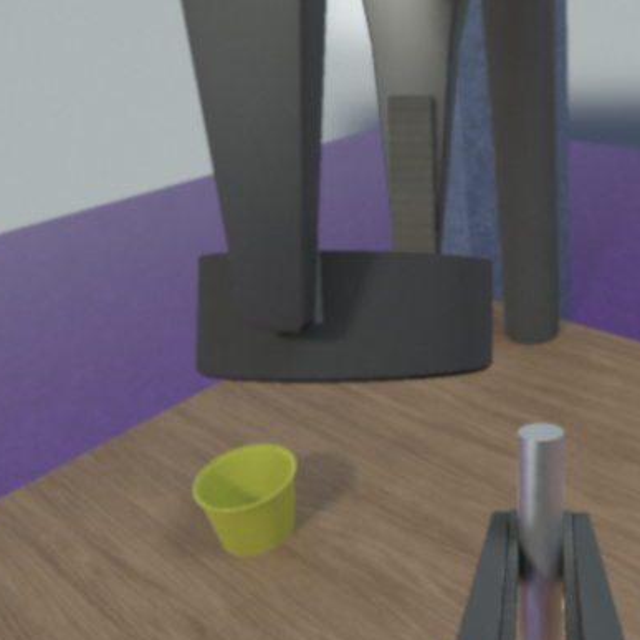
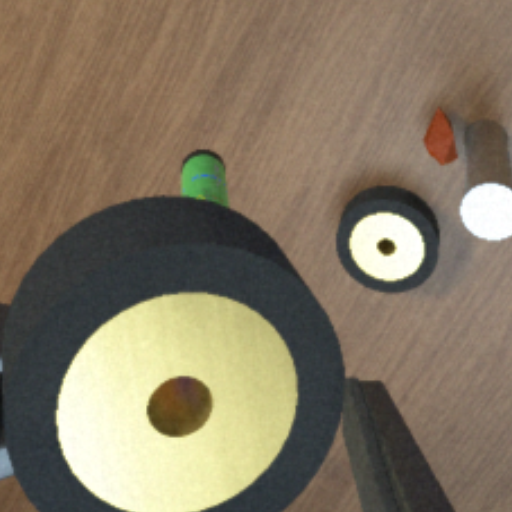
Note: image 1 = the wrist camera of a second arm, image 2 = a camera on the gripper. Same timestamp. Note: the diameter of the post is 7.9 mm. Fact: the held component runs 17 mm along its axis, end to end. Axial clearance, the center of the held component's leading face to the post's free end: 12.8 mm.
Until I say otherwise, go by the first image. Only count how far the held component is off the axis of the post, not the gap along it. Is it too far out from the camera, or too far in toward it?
Too far in toward the camera, 1.8 mm.
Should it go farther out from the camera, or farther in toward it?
Farther out from the camera, 1.8 mm.
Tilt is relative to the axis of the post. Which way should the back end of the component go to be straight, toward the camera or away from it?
Toward the camera, by 11°.
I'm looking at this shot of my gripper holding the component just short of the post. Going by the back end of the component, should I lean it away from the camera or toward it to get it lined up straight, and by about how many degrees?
Toward the camera, 11°
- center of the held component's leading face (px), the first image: (351, 368)
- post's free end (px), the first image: (540, 432)
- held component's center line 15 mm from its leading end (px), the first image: (352, 275)
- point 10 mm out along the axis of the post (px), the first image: (540, 375)
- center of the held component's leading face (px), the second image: (157, 339)
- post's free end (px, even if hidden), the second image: (221, 454)
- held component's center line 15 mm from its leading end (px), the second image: (176, 396)
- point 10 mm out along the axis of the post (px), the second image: (224, 496)
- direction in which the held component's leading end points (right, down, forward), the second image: [-0.18, -0.19, 0.96]
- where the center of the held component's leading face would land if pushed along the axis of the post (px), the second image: (159, 295)
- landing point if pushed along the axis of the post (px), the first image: (354, 444)
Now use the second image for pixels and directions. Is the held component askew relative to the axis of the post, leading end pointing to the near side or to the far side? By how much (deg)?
far side, 2°
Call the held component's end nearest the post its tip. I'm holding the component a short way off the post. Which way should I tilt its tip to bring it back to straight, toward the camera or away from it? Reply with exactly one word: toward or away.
toward
